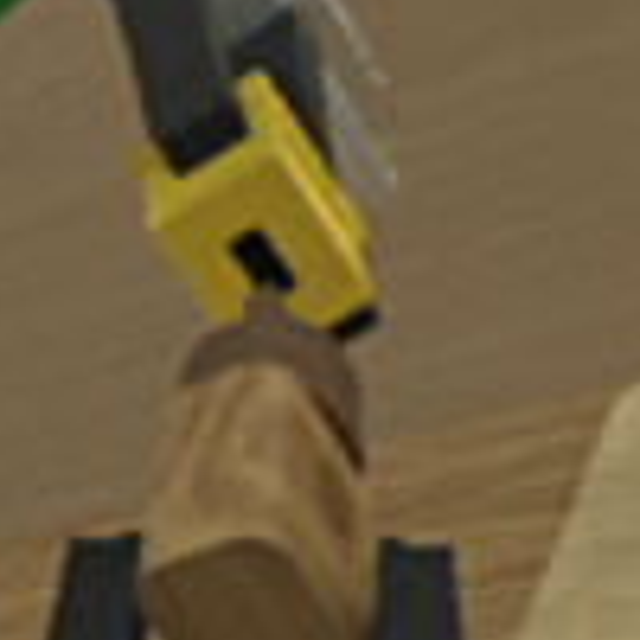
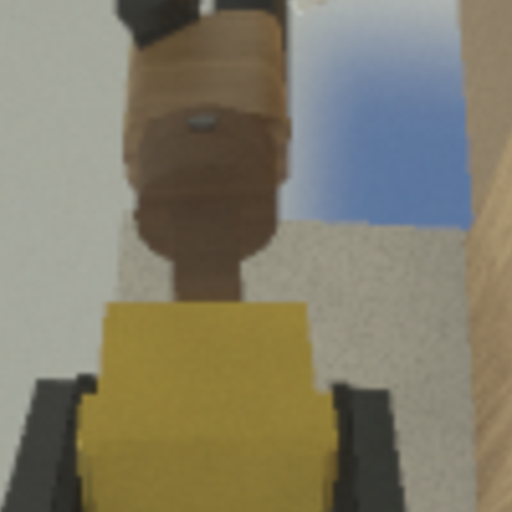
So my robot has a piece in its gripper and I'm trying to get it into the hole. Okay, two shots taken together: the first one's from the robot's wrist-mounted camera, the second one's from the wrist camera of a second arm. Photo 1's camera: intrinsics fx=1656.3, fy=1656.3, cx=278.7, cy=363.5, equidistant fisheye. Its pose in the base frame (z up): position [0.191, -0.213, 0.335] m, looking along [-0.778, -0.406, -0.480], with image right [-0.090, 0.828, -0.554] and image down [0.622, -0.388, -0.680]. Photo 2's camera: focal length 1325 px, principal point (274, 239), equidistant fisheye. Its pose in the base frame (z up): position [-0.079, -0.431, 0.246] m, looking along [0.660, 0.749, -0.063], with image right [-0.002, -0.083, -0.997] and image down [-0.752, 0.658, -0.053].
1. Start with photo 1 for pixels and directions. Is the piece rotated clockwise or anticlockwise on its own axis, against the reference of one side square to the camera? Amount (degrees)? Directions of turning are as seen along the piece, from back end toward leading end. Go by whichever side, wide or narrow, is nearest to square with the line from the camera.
anticlockwise, 30°

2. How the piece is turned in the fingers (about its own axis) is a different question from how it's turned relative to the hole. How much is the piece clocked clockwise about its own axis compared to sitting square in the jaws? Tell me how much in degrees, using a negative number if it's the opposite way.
-27

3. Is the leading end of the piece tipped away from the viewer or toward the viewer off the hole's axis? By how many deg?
toward, 3°

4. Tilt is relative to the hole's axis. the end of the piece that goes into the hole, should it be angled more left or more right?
left

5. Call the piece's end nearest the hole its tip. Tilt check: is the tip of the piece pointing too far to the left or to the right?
right
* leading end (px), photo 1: (276, 314)
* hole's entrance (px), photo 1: (262, 265)
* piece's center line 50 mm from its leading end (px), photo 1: (260, 592)
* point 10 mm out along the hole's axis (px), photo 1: (270, 300)
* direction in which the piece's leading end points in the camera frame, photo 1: [0.03, -0.56, 0.83]
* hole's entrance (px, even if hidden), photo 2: (205, 362)
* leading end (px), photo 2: (206, 299)
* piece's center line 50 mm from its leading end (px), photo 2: (206, 77)
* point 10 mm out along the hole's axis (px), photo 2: (205, 314)
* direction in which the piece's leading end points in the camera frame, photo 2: [0.04, 0.69, -0.72]
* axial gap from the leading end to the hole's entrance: 13.5 mm
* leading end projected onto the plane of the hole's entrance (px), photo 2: (207, 363)
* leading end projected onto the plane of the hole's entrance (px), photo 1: (264, 266)

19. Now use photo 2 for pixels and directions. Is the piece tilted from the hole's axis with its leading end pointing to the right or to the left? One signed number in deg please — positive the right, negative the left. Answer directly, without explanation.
0
